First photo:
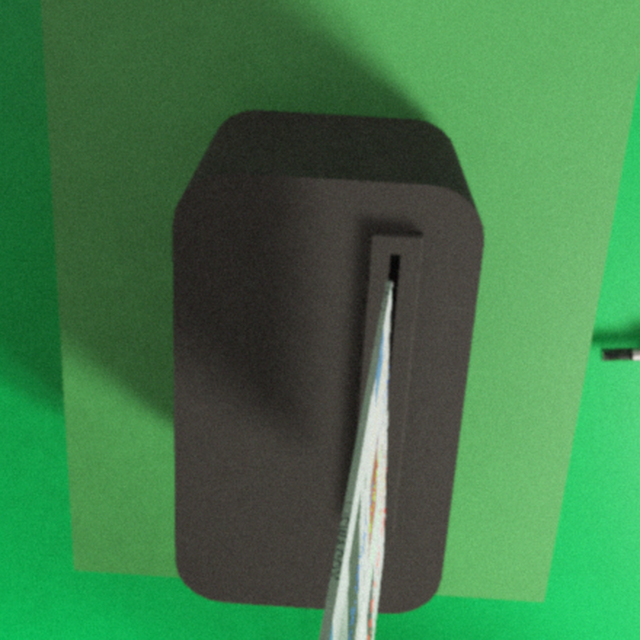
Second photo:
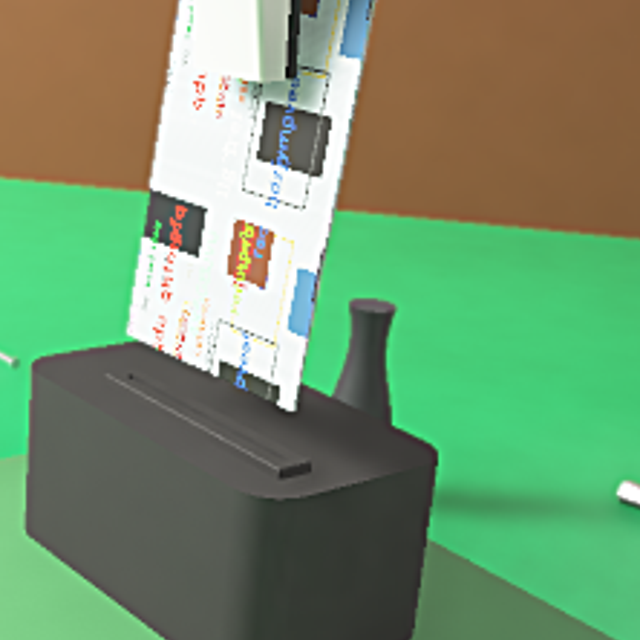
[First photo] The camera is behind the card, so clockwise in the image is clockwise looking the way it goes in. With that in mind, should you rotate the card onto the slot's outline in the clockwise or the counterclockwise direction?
Rotate it in the clockwise direction.
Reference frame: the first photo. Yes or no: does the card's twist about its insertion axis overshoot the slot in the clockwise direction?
No
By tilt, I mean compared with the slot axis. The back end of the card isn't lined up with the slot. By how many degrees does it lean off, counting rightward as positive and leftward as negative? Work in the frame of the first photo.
-6°
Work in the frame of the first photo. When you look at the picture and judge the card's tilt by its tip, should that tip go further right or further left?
The tip should go further left.
